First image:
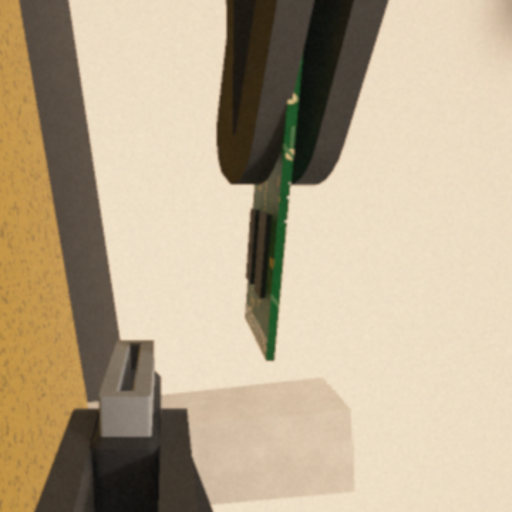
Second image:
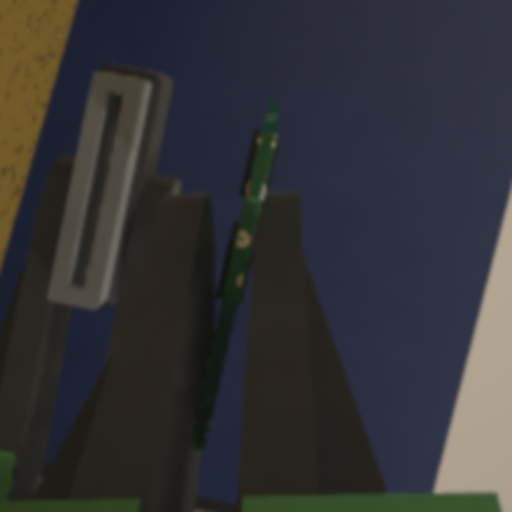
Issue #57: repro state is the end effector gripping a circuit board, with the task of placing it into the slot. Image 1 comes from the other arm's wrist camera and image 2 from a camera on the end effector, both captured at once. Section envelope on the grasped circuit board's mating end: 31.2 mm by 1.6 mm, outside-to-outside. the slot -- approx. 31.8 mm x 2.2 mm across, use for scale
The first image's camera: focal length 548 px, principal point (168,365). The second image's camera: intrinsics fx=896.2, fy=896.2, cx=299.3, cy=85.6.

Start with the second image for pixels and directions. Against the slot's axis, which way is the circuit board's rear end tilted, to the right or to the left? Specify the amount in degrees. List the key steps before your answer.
Leading end at (252,195)
50 mm back along its center line: (235,274)
If it were straight, that would be at (227,252)
The difference has a component of 8.2 px to the right
At about 9.76 px/mm, that's 8.2 / 9.76 = 0.8 mm
Its rear end leans asin(0.8 / 50) = 1° that way, so its leading end points to the left
Answer: right, 1°
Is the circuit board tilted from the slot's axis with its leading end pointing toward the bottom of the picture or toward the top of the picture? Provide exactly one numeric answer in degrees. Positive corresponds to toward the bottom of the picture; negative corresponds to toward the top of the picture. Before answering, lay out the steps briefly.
Leading end at (252,195)
50 mm back along its center line: (235,274)
If it were straight, that would be at (227,252)
The difference has a component of 22.1 px toward the bottom of the picture
At about 9.76 px/mm, that's 22.1 / 9.76 = 2.3 mm
Its rear end leans asin(2.3 / 50) = 3° that way, so its leading end points toward the top of the picture
Answer: -3
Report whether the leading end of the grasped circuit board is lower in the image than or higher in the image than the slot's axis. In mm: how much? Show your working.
Leading end at (252,195), slot at (95,190)
Gap along the axis ≈ 3.9 mm
Pushed straight in, it lands at (253,192)
Its miss has a component of 2.2 px toward the bottom of the picture
Scale that way ≈ 6.15 px/mm
Offset = 2.2 / 6.15 = 0.4 mm
Answer: lower, 0.4 mm
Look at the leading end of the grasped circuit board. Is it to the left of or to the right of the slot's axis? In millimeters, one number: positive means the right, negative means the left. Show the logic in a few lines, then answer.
Leading end at (252,195), slot at (95,190)
Gap along the axis ≈ 3.9 mm
Pushed straight in, it lands at (253,192)
Its miss has a component of 157.4 px to the right
Scale that way ≈ 6.15 px/mm
Offset = 157.4 / 6.15 = 25.6 mm
Answer: +25.6
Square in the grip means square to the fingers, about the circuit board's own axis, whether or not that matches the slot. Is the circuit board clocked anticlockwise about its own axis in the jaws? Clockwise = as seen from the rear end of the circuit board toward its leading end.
no
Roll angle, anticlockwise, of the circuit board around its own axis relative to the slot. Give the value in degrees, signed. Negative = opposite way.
-1
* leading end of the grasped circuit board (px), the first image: (257,337)
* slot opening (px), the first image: (131,363)
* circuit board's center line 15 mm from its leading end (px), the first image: (263,261)
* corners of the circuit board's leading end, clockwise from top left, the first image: (244,318), (251,318), (274,362), (265,361)
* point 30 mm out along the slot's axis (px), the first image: (127,201)
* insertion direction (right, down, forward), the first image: [0.00, 0.96, 0.28]
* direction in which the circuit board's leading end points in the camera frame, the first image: [-0.02, 0.95, 0.32]
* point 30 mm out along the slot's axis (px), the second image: (43,216)
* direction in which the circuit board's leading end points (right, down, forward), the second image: [-0.02, -0.04, 1.00]
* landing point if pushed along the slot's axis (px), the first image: (256,356)
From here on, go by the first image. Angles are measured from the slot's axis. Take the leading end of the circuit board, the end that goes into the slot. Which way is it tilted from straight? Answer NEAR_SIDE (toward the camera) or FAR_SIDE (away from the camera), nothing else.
FAR_SIDE
